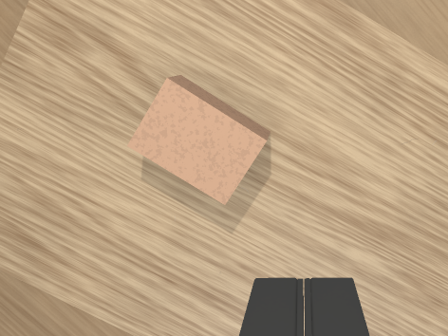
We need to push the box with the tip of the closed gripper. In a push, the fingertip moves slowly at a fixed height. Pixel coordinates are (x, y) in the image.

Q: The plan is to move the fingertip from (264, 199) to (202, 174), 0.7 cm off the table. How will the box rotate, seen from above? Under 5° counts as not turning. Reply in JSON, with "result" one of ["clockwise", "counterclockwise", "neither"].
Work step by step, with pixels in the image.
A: In the image, it goes mostly left.
The center of mass is at (202, 138).
The push's line passes below the center of mass.
Pushing left, below the center of mass, turns it clockwise.
Answer: {"result": "clockwise"}
